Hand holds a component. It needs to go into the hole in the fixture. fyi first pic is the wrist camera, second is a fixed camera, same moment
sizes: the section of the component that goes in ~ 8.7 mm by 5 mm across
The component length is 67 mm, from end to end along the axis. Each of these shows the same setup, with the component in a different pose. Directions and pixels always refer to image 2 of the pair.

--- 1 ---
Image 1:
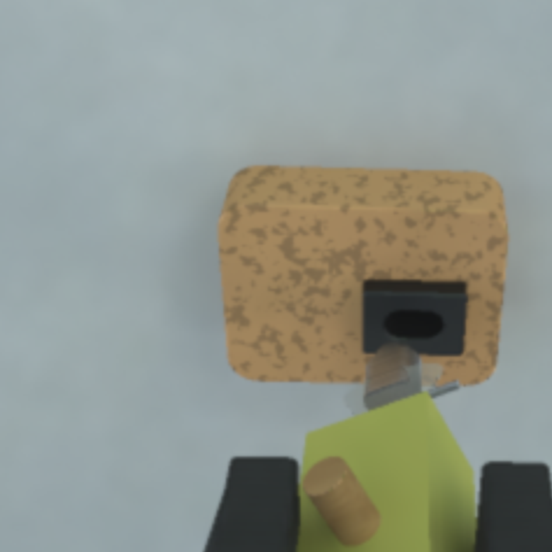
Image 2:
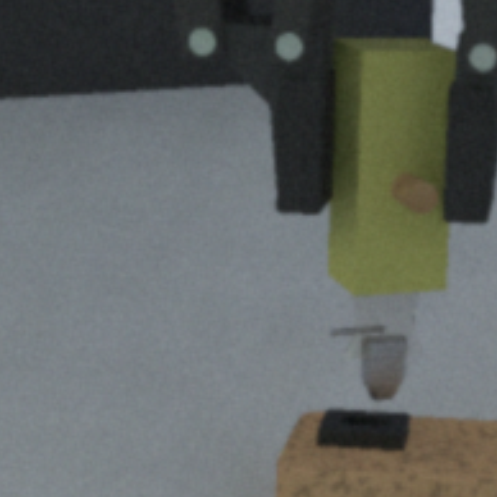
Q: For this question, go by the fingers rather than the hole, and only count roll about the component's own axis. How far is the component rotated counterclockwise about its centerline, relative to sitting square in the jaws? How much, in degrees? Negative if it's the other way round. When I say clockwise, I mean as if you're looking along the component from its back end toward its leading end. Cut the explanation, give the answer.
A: +26
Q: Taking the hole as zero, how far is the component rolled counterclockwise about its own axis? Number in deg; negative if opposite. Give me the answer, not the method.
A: +26
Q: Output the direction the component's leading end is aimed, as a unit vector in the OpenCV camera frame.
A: [-0.05, 0.98, 0.22]

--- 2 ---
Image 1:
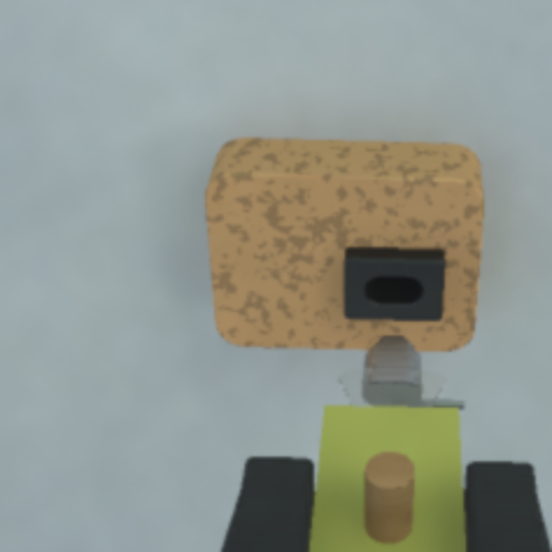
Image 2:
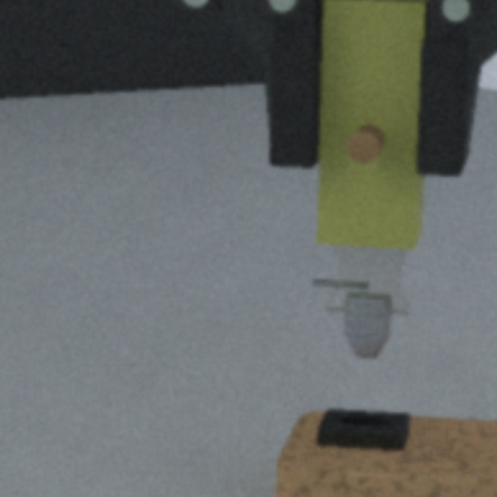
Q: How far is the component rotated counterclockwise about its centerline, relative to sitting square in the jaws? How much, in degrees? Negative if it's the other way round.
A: 0
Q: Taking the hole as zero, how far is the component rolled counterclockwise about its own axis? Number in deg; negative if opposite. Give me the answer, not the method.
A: 0
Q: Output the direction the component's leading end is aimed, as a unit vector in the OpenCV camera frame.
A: [-0.05, 0.98, 0.19]

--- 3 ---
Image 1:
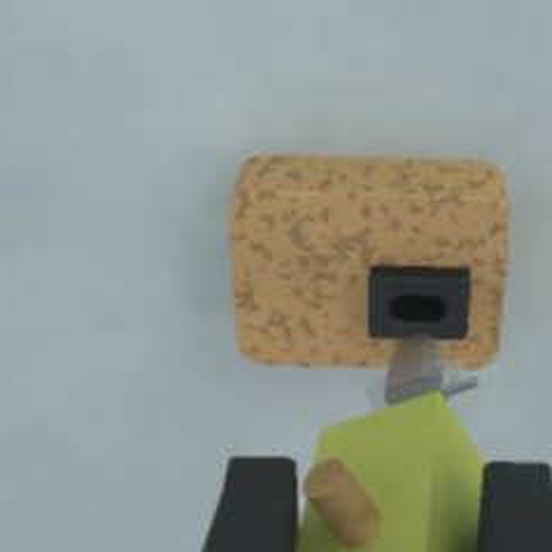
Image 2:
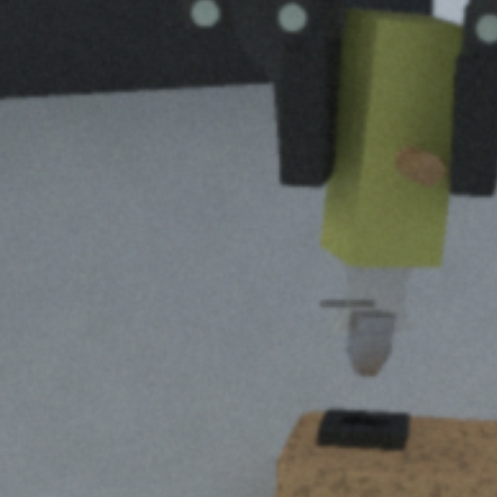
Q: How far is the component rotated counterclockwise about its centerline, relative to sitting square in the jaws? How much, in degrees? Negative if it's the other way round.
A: +29
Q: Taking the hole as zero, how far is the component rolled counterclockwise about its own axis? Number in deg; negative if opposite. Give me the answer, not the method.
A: +29
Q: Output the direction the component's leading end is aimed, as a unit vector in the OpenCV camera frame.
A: [-0.13, 0.98, 0.18]

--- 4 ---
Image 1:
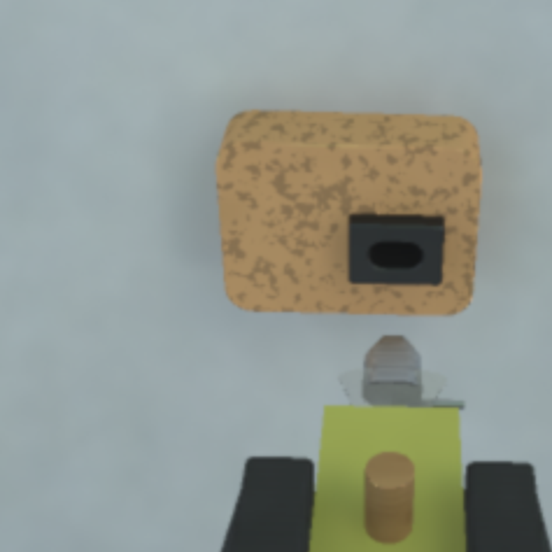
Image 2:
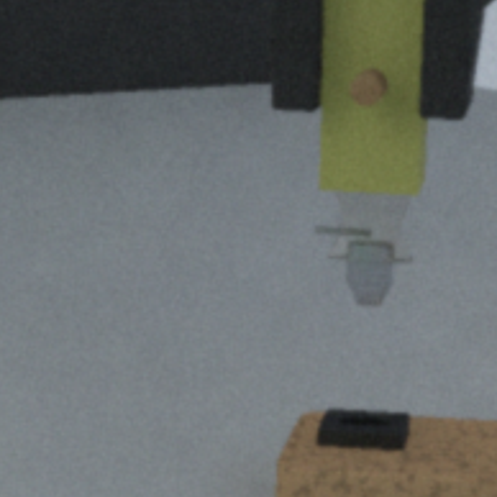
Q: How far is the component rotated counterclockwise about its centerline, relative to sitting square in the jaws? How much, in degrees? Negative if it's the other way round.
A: 0
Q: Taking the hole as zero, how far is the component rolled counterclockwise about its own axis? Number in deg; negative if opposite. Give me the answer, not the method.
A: 0
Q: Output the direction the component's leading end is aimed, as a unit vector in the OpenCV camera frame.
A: [-0.05, 0.98, 0.19]

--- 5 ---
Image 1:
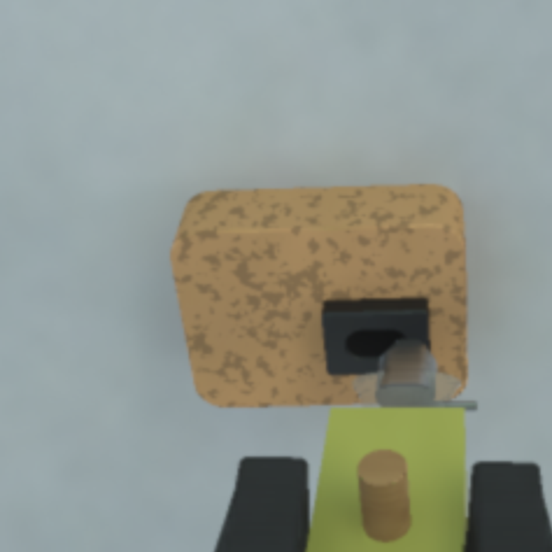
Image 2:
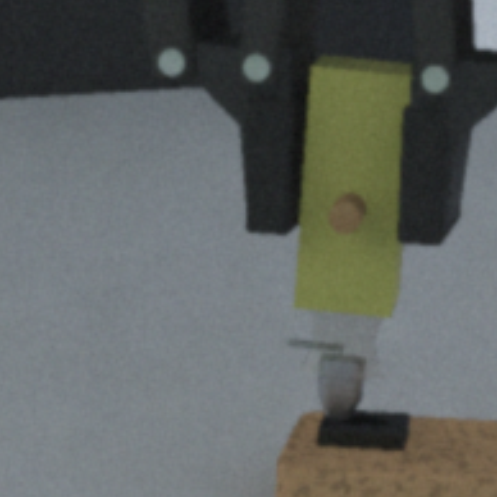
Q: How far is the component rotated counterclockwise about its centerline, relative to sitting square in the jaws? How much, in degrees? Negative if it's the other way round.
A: +4
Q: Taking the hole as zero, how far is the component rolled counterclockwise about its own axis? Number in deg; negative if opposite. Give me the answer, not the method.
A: +1
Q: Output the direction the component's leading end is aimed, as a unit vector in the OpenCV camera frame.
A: [-0.10, 0.97, 0.21]

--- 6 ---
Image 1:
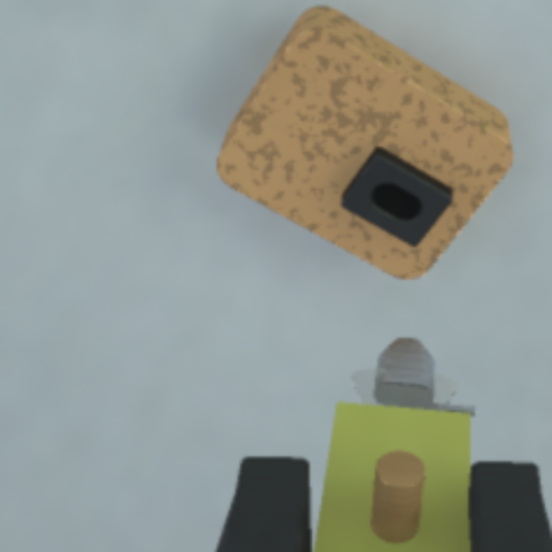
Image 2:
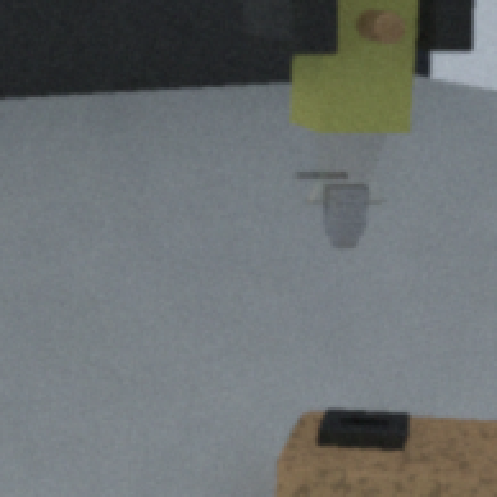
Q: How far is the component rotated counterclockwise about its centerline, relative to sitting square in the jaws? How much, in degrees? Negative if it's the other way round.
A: -3
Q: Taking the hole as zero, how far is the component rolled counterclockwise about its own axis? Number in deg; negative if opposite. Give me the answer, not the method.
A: +29
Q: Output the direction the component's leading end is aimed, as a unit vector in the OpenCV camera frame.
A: [-0.06, 0.99, 0.14]
